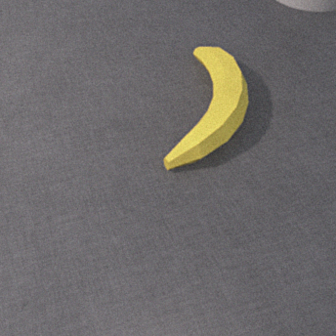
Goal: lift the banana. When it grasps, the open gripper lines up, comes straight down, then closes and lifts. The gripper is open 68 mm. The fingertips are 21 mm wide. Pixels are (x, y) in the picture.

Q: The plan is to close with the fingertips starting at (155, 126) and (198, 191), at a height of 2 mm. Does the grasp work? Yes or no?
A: Yes
